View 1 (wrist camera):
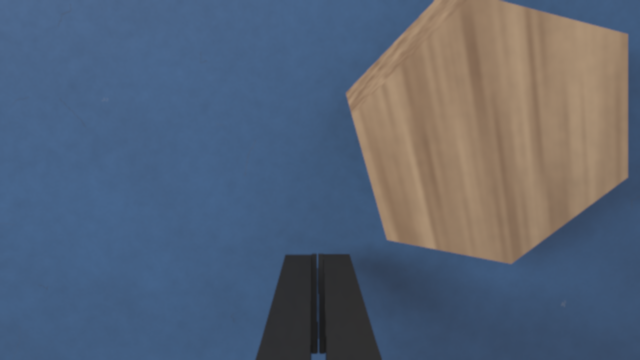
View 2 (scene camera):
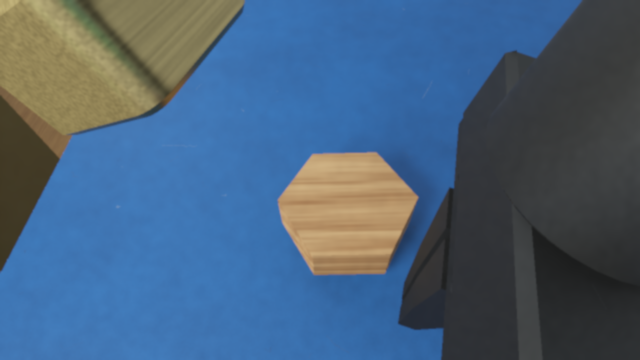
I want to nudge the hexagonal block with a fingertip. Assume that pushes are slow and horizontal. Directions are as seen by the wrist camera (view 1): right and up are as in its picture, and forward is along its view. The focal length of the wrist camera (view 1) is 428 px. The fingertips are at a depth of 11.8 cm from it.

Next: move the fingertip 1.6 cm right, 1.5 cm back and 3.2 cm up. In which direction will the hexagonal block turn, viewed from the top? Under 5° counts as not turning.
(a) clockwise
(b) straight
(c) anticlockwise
a
